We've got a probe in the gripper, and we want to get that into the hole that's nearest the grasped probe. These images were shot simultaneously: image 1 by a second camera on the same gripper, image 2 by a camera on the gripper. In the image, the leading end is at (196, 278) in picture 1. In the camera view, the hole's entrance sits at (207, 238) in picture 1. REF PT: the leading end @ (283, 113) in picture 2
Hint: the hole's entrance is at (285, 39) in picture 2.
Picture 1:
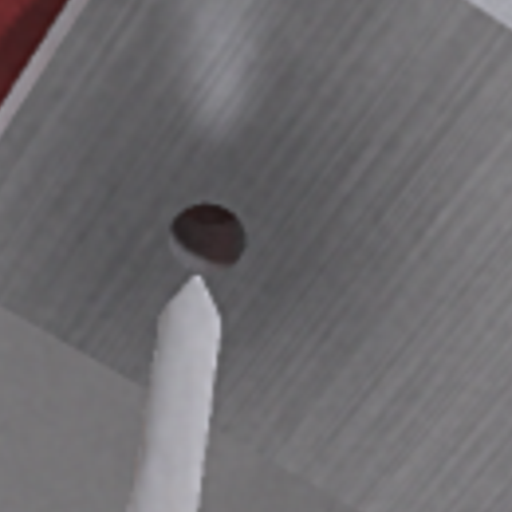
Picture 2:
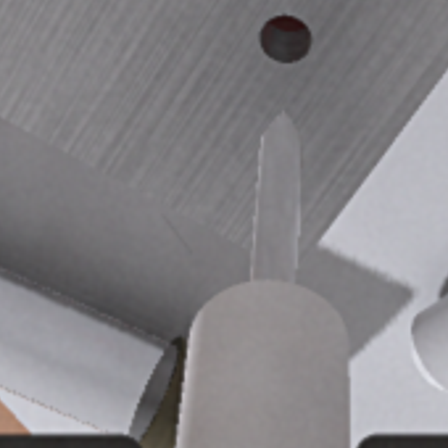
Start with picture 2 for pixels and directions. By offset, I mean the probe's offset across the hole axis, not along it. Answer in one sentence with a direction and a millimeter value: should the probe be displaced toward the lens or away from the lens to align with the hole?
It should be displaced 2.2 mm toward the lens.
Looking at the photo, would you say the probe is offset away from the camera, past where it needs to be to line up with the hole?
Yes
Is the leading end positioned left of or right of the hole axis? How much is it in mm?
right, 0.5 mm
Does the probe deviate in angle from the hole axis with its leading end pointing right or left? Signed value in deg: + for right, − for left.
-1.3
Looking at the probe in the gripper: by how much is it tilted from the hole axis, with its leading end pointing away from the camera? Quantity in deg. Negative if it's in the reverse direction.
0.3
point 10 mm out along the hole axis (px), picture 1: (199, 323)
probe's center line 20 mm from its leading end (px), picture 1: (168, 474)
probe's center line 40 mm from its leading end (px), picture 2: (265, 409)
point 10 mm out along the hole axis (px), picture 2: (279, 94)
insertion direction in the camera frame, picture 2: [-0.01, -0.61, 0.79]
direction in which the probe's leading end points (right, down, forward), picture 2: [-0.03, -0.61, 0.79]
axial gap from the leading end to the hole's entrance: 9.1 mm
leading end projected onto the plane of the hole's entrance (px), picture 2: (288, 62)
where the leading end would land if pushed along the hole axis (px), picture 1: (204, 204)
